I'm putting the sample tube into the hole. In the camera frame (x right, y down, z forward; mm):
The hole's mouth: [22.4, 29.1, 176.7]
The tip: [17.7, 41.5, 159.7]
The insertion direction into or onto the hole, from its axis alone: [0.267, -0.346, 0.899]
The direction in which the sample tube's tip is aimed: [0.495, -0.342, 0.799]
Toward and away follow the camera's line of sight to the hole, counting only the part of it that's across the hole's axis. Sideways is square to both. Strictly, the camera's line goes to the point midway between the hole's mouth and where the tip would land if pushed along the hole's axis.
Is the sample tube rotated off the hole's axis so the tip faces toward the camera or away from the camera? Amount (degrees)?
Toward, 4.7°
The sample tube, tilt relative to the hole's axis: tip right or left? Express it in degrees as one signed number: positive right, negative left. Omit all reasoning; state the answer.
13.5
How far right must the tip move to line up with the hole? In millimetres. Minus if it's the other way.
-2.0
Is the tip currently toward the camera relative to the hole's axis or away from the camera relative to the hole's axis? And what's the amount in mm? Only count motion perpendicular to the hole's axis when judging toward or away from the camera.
Away, 5.2 mm
